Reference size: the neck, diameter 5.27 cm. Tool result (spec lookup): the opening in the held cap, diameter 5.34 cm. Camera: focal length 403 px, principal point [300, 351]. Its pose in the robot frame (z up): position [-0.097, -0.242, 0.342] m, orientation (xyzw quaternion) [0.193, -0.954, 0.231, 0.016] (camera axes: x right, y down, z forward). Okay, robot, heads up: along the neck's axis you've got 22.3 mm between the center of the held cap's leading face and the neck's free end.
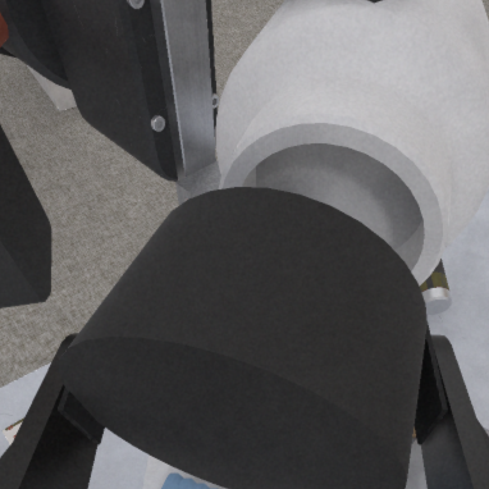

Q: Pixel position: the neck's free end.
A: [326, 237]
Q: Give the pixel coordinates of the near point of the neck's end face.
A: [363, 131]
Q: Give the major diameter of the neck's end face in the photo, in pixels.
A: 226
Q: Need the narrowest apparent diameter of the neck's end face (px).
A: 181
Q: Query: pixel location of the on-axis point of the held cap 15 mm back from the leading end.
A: [260, 372]
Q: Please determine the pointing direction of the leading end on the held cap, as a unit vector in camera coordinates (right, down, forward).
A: [0.27, -0.79, 0.55]
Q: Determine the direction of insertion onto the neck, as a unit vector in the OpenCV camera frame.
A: [0.24, -0.81, 0.54]
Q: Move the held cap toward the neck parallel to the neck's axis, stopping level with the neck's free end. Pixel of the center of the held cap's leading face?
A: [308, 241]
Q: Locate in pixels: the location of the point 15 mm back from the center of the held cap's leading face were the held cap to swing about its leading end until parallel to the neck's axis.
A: [262, 374]
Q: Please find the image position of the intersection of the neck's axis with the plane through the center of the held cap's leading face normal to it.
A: [303, 310]
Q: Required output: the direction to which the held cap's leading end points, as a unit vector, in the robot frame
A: [0.08, -0.99, -0.12]
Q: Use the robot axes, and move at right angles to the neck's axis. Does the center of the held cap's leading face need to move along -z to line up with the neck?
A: No
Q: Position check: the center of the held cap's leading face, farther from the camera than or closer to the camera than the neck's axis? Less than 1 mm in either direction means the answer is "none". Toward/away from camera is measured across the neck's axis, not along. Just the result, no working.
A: Farther
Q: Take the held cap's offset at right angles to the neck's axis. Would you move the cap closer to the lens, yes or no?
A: Yes
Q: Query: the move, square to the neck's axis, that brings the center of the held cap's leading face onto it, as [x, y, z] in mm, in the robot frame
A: [-3.7, -0.7, 2.6]
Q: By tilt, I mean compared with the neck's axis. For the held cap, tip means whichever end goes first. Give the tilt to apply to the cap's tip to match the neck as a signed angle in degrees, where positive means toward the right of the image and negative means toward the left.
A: -2°
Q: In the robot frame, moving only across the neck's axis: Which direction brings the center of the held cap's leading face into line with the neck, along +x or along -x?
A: -x
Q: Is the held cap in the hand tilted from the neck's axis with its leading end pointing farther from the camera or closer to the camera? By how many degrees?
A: 1° farther
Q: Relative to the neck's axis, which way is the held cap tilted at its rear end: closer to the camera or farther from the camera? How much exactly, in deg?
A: 1° closer
